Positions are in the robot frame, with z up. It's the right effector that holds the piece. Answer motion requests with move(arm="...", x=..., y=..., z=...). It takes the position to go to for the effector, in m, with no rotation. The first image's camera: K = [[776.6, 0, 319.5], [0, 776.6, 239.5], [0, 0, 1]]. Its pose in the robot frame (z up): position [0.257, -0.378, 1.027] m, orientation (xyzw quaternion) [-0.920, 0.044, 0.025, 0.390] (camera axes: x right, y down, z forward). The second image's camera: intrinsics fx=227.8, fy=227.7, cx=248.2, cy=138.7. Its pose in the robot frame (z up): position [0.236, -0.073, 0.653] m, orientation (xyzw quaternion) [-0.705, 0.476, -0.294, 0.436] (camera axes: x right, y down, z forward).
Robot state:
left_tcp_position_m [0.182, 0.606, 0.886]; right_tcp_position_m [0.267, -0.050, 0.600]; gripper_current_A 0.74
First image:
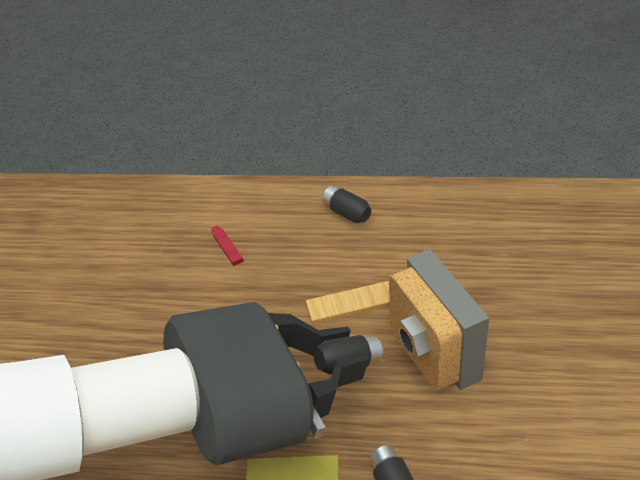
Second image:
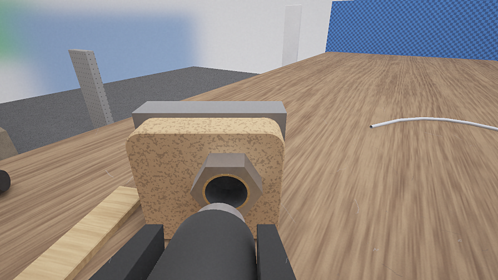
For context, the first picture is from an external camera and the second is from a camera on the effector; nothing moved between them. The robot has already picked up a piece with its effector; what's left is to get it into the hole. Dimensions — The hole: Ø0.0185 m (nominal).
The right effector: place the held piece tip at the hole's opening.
move(arm="right", x=0.288, y=-0.042, z=0.595)

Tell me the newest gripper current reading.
0.74 A

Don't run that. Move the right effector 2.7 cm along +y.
move(arm="right", x=0.267, y=-0.023, z=0.600)
